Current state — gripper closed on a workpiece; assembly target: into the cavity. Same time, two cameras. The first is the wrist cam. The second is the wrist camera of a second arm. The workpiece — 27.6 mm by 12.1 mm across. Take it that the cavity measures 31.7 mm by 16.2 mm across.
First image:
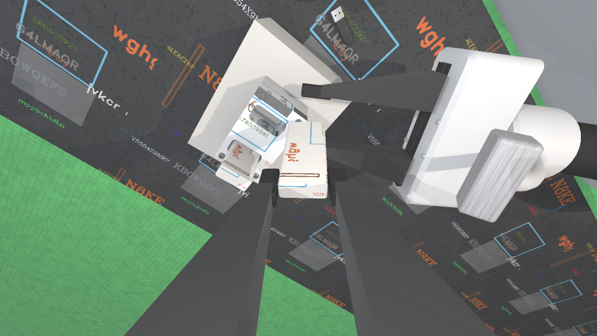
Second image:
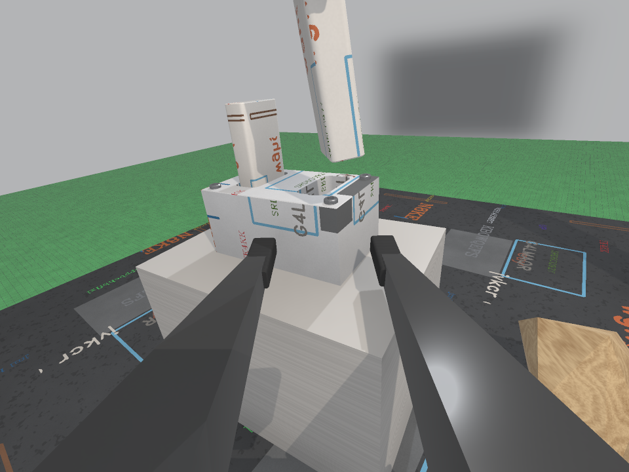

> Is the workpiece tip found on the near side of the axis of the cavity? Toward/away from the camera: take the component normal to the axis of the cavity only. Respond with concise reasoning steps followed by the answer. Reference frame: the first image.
The first image: leading end at (306, 128), cavity at (267, 121)
The second image: leading end at (340, 153), cavity at (324, 184)
Let g be the gap along the axis, d the offset away from the first image's camera, and s the offset to the right in the first image
s ≈ 32.4 mm
In the first image it looks -5.8 mm out along the axis: 0.41 g + 0.9 d - 0.17 s = -5.8
In the second image it looks 11.2 mm out along the axis: 0.96 g + 0.03 d - 0.29 s = 11.2
Solving: g = 21.8 mm, d = -10.2 mm
Final answer: yes
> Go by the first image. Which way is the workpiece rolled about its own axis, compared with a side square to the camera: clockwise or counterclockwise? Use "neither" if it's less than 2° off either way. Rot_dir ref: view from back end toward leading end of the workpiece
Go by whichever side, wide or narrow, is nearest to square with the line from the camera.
counterclockwise
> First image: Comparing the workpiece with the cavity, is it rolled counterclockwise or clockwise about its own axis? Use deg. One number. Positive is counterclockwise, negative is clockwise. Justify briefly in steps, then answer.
Across its leading end, its midline runs from (289, 128) to (324, 128)
Matched to the cavity, that would run from (292, 118) to (319, 137)
So it's rolled about 38° counterclockwise
Final answer: 38
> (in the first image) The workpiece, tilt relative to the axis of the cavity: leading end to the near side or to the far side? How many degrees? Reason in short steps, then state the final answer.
Leading end at (306, 128)
50 mm back along its center line: (304, 170)
If it were straight, that would be at (306, 162)
The difference has a component of 8.1 px to the far side
At about 1.39 px/mm, that's 8.1 / 1.39 = 5.8 mm
Its back end leans asin(5.8 / 50) = 7° that way, so its leading end points to the near side
Final answer: near side, 7°
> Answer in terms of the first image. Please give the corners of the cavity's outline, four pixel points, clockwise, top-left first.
(256, 103), (287, 124), (277, 138), (247, 117)
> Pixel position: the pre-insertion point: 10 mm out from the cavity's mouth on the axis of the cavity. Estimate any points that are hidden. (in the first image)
(265, 126)
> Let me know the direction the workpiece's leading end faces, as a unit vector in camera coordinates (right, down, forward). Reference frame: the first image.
[0.06, -0.64, 0.77]
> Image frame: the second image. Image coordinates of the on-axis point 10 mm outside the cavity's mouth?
(323, 165)
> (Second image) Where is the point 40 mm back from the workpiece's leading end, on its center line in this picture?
(321, 31)
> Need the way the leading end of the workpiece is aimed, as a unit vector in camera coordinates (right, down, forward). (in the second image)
[0.19, 0.89, 0.42]
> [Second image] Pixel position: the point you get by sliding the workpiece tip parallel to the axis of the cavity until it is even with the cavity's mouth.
(343, 206)
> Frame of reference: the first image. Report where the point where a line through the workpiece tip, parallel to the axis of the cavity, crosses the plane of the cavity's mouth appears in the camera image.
(306, 118)
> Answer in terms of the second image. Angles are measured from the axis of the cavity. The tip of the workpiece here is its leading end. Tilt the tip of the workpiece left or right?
Left
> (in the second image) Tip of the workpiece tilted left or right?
Right
